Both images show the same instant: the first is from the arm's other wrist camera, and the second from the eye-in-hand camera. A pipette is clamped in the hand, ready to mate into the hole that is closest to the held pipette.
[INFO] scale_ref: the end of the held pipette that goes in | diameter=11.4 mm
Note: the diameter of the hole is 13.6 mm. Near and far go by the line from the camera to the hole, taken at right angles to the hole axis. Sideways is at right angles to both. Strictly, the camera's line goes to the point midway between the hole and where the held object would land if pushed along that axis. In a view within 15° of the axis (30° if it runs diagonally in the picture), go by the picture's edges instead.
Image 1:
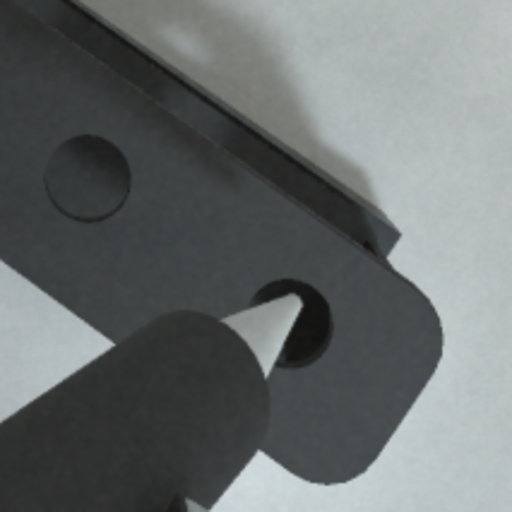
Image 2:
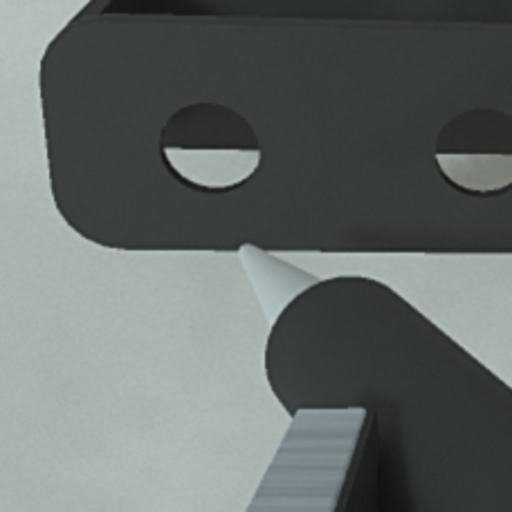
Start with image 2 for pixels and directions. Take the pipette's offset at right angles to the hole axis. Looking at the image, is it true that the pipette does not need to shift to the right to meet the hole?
Yes

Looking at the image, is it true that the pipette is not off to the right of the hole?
No

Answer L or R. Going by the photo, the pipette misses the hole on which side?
R

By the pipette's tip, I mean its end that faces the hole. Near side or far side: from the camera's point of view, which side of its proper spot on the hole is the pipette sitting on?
Far side

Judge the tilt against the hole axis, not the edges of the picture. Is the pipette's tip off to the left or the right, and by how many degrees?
The left, 17°

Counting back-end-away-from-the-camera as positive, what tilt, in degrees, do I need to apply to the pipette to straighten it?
18 degrees

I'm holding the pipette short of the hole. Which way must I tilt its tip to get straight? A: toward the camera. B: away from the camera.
A
